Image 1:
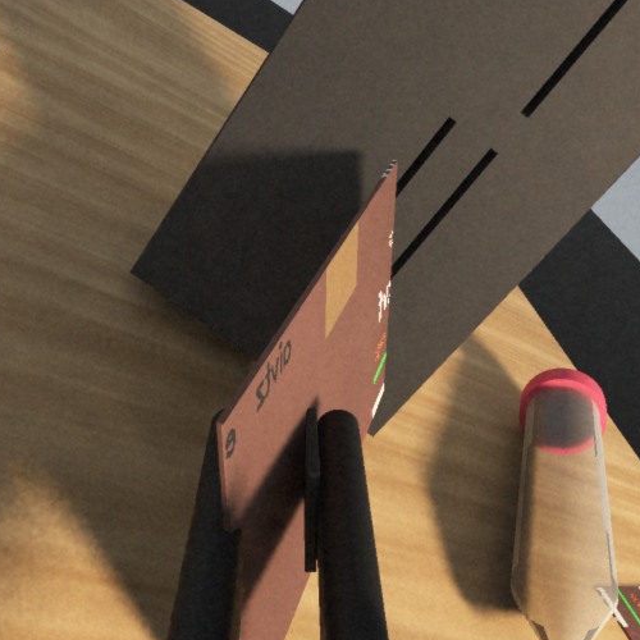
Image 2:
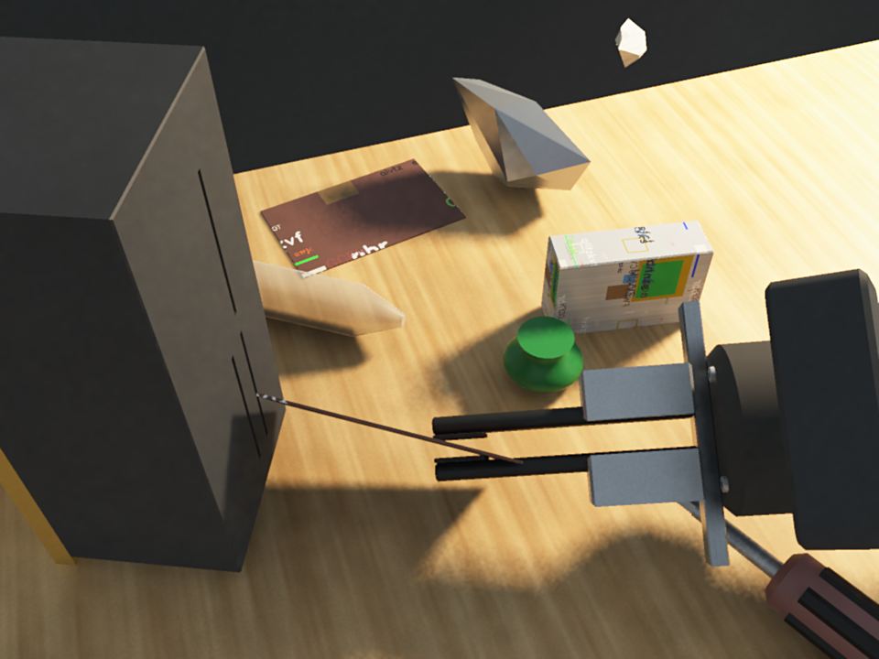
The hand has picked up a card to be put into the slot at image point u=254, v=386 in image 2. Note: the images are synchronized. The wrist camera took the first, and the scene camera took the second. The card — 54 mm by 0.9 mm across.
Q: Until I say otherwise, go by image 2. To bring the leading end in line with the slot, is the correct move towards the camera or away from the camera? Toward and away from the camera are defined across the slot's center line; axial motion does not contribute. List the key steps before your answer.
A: Image 2: leading end at [271, 399], slot at [254, 386]
Image 1: leading end at [388, 284], slot at [407, 254]
Let g be the gap along the axis, d the offset away from image 2's camera, and s the offset downward in image 2
s ≈ 3.8 mm
In image 2 it looks 6.1 mm out along the axis: 0.96 g + 0.27 d = 6.1
In image 1 it looks 6.5 mm out along the axis: 0.36 g + 0.93 d + 0.04 s = 6.5
Solving: g = 5.0 mm, d = 4.9 mm
Answer: towards

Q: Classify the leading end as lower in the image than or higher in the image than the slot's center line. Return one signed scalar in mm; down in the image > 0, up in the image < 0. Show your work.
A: Leading end at [271, 399], slot at [254, 386]
Gap along the axis ≈ 4.9 mm
Pushed straight in, it lands at [257, 398]
Its miss has a component of 11.1 px down in the image
Scale that way ≈ 2.94 px/mm
Offset = 11.1 / 2.94 = 3.8 mm
Answer: 3.8

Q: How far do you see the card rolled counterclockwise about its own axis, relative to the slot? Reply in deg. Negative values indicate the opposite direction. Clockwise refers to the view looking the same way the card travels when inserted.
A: 34

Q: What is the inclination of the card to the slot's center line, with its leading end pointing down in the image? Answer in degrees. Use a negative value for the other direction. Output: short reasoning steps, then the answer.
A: Leading end at [271, 399]
50 mm back along its center line: [412, 435]
If it were straight, that would be at [416, 410]
The difference has a component of 25.2 px down in the image
At about 2.95 px/mm, that's 25.2 / 2.95 = 8.5 mm
Its rear end leans asin(8.5 / 50) = 10° that way, so its leading end points up in the image
Answer: -10

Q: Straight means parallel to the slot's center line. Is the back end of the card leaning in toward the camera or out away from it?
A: away

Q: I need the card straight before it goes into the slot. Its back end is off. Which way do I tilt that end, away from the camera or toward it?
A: Toward the camera.
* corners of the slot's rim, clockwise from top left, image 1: [489, 149], [496, 155], [336, 344], [330, 339]
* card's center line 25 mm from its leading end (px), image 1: [358, 344]
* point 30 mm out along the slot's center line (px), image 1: [403, 314]
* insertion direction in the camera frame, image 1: [0.15, -0.44, 0.89]
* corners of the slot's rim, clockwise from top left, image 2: [241, 331], [267, 431], [266, 435], [240, 335]
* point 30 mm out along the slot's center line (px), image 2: [342, 393]
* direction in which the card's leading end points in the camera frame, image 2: [-0.97, -0.24, 0.03]
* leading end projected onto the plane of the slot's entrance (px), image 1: [389, 275]

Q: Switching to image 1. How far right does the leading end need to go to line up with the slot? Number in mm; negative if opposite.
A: 3.4

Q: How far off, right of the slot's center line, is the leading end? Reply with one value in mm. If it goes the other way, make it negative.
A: -3.4
